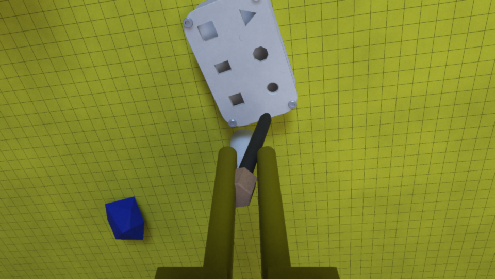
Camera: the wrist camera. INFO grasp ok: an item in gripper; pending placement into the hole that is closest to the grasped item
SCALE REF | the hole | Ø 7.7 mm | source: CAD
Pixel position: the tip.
[266, 116]
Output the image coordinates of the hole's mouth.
[272, 88]
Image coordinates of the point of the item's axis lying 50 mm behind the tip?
[246, 167]
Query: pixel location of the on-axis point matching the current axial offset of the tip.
[272, 118]
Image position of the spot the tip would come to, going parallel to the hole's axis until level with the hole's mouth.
[267, 86]
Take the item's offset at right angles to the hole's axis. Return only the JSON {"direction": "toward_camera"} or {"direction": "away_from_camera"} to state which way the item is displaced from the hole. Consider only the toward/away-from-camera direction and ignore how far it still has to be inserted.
{"direction": "toward_camera"}
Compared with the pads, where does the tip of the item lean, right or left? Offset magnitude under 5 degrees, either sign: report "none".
Right
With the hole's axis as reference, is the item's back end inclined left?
Yes
